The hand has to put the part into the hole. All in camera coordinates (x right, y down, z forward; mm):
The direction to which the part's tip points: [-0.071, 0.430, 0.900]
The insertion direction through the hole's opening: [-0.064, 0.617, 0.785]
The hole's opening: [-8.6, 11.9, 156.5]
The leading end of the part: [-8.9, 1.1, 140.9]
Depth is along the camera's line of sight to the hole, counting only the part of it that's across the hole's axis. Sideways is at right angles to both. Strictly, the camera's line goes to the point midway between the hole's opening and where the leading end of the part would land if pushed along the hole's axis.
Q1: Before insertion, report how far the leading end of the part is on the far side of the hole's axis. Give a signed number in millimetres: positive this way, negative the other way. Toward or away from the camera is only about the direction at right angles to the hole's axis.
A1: -1
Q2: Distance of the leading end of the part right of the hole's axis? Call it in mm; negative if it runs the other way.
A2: -2
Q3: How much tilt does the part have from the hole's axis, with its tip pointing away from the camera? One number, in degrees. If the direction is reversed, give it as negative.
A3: 13
